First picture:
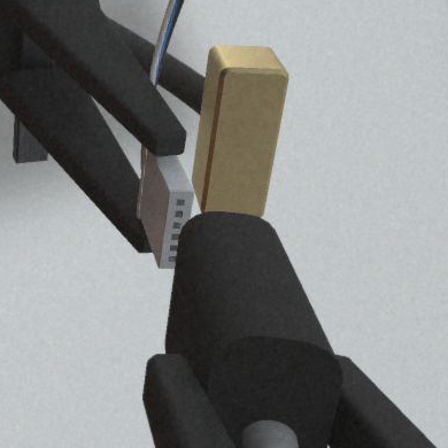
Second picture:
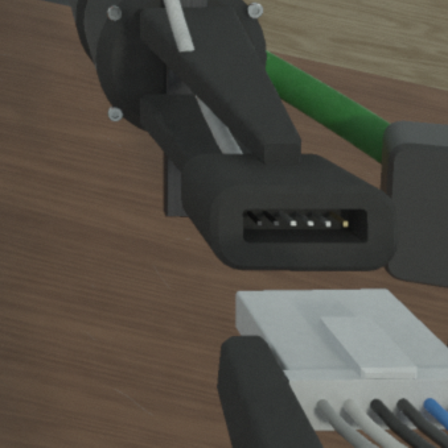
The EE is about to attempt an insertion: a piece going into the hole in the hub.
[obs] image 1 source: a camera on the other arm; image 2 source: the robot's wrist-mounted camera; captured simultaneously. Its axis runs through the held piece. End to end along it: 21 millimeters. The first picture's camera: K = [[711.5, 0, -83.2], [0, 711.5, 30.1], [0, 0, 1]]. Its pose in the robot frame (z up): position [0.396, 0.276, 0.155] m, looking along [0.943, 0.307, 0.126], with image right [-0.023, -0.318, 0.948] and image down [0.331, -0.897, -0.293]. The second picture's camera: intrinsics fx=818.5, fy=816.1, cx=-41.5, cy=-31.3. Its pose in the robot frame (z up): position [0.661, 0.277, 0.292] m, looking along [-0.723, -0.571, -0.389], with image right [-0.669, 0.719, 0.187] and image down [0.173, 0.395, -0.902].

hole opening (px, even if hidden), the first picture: (222,292)
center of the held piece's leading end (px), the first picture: (176,231)
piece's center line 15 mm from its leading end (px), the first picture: (159,190)
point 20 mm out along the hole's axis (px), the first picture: (201,226)
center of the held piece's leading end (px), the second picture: (311,308)
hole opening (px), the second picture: (305,226)
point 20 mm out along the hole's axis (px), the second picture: (349,263)
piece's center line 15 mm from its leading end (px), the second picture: (362,371)
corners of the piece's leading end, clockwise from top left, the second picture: (235,290), (388,288), (386,325), (234,327)
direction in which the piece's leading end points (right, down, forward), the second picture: [0.01, -0.10, 0.99]
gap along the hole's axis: 33 mm
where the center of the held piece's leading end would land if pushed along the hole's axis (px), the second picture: (247,236)
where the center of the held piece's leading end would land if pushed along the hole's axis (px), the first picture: (203,339)
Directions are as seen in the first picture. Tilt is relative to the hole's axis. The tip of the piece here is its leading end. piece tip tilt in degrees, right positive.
5
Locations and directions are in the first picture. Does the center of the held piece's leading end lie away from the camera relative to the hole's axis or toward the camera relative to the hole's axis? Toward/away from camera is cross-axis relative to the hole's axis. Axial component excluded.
away
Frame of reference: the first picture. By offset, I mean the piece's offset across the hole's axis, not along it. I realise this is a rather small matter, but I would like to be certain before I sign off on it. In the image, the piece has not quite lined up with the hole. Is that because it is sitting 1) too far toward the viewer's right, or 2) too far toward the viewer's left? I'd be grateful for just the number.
2
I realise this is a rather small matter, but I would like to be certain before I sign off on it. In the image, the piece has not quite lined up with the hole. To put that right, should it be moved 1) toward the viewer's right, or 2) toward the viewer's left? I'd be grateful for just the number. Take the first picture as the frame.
1
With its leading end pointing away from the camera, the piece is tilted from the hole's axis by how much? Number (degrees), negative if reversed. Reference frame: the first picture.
6
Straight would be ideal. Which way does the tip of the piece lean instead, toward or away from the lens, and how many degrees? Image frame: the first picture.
Away from the lens, 6°
